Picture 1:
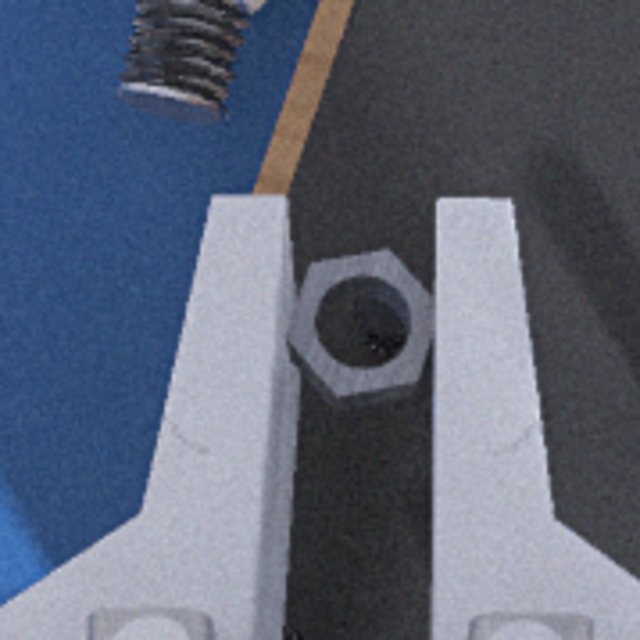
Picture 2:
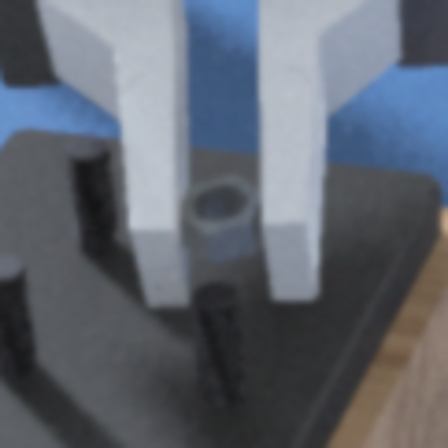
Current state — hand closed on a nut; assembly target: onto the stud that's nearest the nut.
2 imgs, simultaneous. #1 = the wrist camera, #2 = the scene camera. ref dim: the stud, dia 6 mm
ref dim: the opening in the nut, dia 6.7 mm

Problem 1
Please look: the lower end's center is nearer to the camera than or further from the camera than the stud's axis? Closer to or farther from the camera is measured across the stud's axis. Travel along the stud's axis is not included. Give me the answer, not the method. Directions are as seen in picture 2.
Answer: further
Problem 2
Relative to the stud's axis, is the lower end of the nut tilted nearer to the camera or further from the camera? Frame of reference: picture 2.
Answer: further
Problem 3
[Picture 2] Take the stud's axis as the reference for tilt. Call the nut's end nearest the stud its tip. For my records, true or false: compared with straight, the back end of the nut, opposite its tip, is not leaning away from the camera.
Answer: True
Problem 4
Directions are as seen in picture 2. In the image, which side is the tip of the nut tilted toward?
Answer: Right
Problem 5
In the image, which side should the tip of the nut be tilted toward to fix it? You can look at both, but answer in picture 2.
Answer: Left
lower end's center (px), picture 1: (360, 340)
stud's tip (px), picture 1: (388, 298)
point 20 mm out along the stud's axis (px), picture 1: (382, 255)
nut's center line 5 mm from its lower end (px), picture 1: (363, 322)
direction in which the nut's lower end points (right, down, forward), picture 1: [-0.08, 0.28, 0.96]
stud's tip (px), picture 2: (213, 294)
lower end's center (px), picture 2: (226, 235)
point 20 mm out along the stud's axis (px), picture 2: (200, 151)
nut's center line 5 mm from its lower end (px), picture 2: (220, 204)
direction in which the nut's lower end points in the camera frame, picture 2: [0.16, 0.70, 0.69]
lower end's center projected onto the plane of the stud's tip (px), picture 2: (230, 275)
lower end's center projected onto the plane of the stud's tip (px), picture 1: (363, 349)
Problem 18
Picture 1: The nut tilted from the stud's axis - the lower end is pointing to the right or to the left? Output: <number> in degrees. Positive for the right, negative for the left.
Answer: -4.5
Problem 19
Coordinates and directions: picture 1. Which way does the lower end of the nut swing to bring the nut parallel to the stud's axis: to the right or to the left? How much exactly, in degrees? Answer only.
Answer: right, 4.5°
